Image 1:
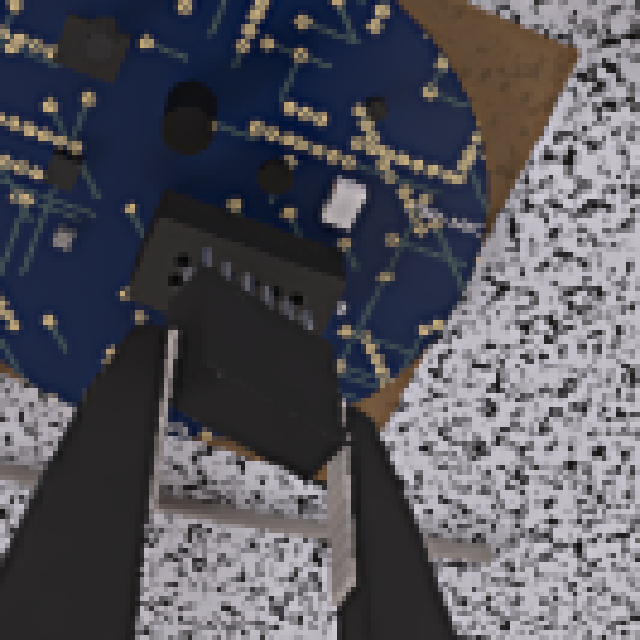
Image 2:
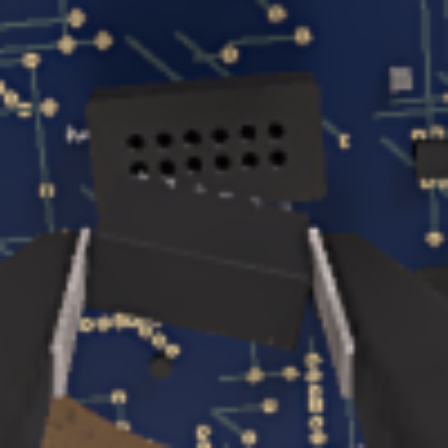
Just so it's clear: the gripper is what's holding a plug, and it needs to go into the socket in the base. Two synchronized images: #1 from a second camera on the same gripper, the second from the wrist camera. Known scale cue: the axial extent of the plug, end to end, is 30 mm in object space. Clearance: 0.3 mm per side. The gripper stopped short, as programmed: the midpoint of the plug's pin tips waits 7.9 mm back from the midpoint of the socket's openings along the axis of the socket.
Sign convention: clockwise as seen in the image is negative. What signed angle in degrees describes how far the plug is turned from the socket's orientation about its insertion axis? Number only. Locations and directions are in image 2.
-17
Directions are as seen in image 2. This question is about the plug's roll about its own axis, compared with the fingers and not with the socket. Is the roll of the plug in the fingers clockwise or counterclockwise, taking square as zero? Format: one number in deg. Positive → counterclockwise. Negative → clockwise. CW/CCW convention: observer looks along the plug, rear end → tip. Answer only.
-11
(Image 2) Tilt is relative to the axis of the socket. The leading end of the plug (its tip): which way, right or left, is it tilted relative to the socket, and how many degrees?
Right, 4°
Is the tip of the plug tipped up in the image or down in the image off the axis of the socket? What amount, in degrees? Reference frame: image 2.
up, 1°
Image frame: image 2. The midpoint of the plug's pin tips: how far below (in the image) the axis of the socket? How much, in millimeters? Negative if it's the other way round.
5
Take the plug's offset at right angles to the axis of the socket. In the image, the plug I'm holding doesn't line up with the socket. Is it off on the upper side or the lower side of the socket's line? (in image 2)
lower
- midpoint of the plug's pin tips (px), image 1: x=249, y=293
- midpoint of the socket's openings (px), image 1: x=236, y=290
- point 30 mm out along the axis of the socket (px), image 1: x=228, y=415
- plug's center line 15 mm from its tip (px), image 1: x=253, y=356
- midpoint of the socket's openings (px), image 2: x=207, y=150
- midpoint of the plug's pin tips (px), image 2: x=209, y=207
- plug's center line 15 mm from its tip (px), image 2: x=203, y=246
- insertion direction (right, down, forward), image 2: [-0.03, -0.25, 0.97]
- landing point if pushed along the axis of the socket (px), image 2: x=208, y=190
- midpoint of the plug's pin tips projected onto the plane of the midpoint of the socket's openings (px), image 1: x=250, y=263
